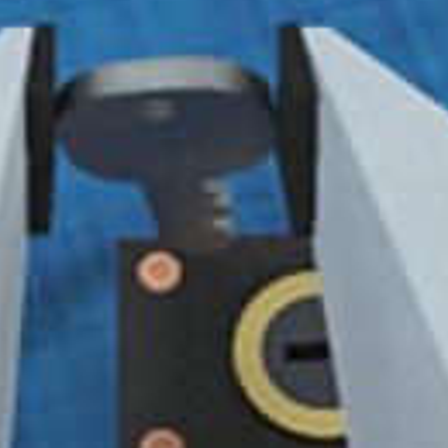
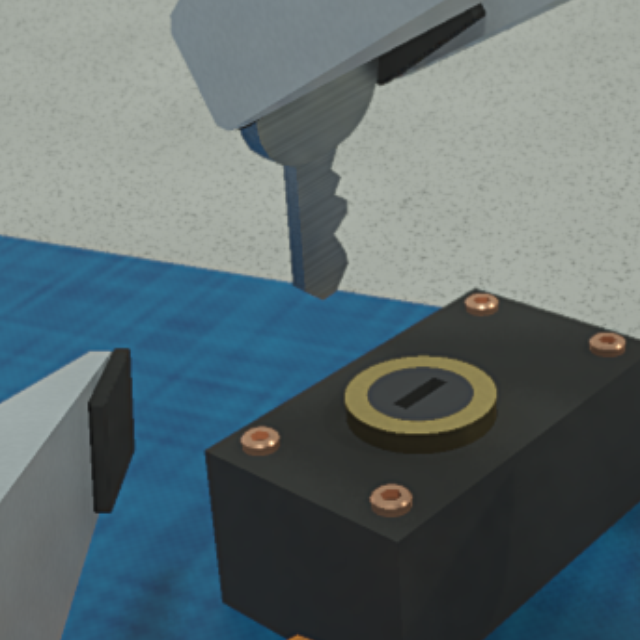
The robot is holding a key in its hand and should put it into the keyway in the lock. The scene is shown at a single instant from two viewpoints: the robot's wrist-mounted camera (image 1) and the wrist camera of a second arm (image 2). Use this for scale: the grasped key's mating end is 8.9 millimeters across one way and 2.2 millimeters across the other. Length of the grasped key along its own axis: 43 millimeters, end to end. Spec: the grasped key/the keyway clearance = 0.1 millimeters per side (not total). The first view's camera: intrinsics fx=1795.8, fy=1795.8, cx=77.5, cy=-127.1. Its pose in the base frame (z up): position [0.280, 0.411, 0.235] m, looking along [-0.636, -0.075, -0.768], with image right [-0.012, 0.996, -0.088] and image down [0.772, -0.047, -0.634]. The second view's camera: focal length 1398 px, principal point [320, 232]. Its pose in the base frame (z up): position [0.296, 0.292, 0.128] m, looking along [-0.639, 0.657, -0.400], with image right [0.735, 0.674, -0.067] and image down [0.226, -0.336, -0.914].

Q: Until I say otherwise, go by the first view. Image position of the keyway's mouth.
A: [322, 351]
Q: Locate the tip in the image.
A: [205, 244]
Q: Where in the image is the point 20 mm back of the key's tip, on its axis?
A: [182, 172]
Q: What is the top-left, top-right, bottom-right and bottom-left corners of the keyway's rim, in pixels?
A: [283, 342], [359, 340], [361, 360], [284, 362]
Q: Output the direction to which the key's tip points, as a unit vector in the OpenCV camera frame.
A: [0.18, 0.55, 0.82]
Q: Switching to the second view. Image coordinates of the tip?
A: [323, 292]
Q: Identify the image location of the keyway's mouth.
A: [420, 393]
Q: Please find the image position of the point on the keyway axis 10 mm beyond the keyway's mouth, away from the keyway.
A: [417, 329]
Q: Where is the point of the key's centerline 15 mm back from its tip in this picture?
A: [317, 192]
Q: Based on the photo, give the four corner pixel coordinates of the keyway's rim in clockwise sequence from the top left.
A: [392, 404], [433, 377], [447, 382], [406, 409]
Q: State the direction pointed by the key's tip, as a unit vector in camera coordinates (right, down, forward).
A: [0.06, 0.85, 0.52]
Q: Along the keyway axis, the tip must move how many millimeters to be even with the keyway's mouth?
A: 20 mm
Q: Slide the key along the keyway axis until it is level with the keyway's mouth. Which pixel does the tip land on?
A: [333, 424]
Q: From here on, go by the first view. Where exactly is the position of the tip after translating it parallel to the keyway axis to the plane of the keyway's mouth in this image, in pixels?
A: [210, 320]
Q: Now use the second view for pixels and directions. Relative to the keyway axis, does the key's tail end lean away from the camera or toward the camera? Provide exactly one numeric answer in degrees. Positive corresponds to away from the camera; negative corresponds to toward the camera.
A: -8
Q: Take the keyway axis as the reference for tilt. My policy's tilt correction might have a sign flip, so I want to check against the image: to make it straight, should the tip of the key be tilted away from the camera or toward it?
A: The tip should be tilted toward the camera.
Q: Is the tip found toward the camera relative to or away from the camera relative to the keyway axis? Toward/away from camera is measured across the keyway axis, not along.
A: Toward
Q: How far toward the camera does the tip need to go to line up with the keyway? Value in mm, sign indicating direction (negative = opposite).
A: -7
